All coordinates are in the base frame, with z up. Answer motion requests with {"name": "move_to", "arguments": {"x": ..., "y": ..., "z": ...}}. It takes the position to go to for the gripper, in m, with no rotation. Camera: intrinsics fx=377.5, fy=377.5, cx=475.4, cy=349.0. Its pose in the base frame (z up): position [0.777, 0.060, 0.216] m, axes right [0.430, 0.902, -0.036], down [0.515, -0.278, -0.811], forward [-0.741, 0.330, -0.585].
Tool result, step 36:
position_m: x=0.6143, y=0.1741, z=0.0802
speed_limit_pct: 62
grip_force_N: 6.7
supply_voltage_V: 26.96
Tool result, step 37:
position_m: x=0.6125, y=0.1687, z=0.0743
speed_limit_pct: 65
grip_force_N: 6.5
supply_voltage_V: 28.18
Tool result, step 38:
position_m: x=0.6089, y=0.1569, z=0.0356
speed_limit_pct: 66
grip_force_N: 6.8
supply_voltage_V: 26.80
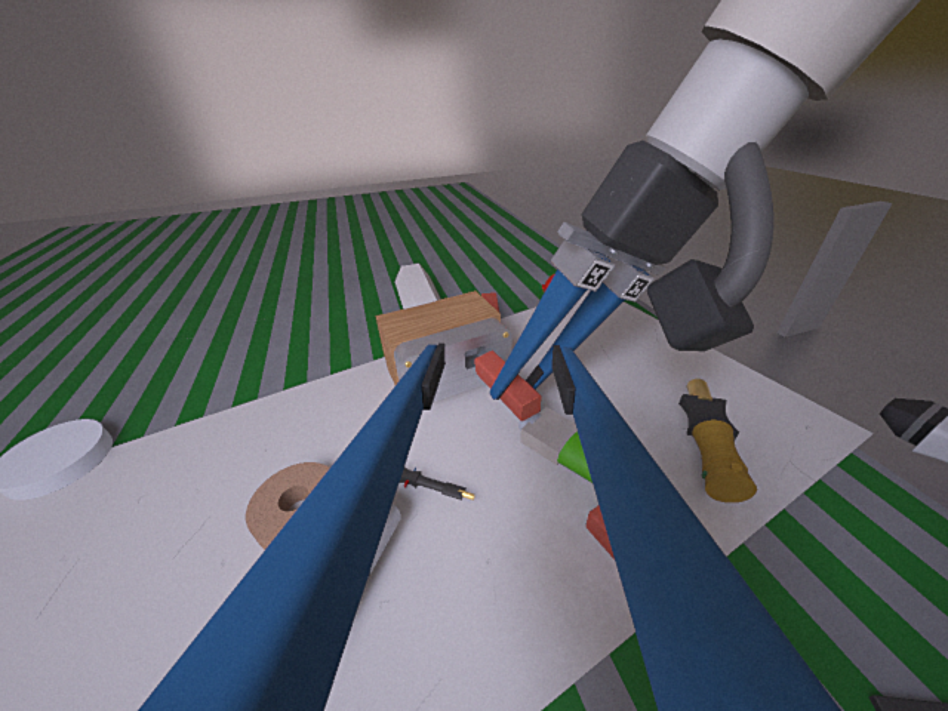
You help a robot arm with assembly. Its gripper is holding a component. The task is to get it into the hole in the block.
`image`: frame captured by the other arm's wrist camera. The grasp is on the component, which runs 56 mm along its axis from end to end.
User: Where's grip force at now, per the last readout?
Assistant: 6.8 N

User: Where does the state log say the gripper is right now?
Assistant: x=0.6089, y=0.1569, z=0.0356

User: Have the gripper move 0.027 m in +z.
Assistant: {"name": "move_to", "arguments": {"x": 0.6089, "y": 0.1569, "z": 0.0626}}
